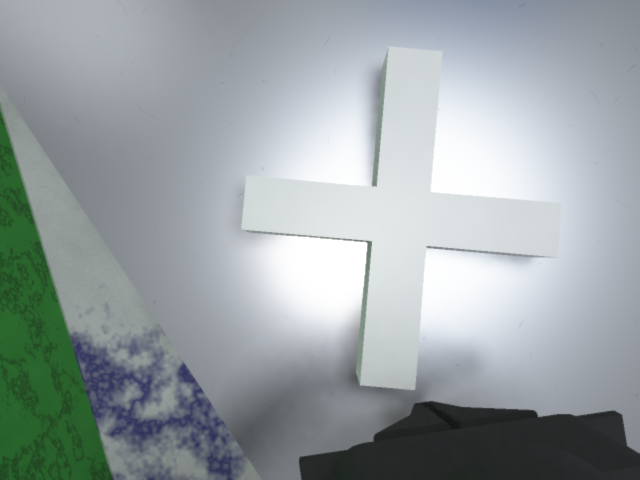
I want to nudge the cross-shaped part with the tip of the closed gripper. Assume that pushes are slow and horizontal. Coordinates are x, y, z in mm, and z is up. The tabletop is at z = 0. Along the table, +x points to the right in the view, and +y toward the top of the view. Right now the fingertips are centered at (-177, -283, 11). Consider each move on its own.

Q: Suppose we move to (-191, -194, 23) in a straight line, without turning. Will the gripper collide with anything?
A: Yes

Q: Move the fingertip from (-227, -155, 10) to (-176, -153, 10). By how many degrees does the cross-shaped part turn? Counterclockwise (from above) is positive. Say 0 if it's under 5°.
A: -21

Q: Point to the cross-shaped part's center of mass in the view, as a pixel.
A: (397, 218)
